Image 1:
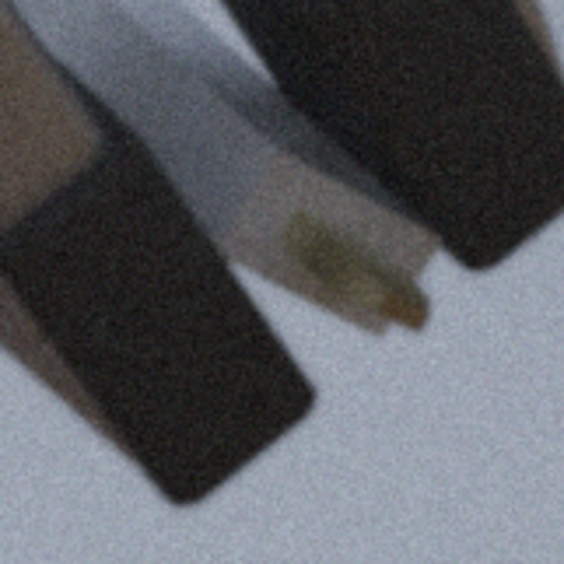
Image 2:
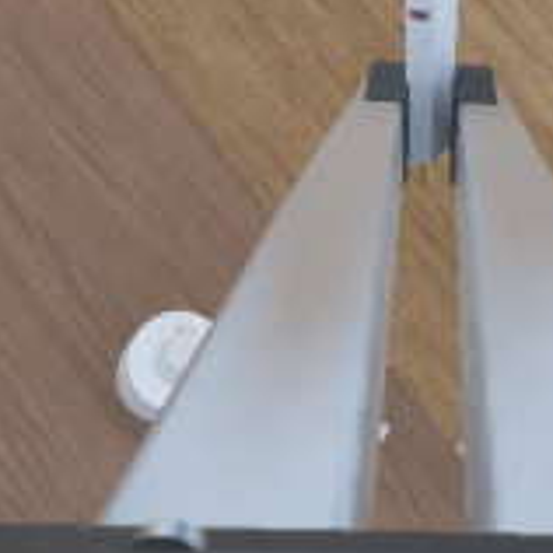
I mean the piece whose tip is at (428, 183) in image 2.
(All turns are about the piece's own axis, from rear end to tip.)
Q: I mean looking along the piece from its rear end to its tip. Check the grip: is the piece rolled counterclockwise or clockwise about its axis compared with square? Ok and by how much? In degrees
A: 23° clockwise
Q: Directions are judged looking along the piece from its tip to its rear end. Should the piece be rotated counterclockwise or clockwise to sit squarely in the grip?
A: clockwise
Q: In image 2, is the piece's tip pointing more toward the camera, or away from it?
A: away
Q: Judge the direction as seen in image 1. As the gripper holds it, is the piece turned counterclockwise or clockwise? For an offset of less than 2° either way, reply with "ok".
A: counterclockwise
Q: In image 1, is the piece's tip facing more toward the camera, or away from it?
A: toward
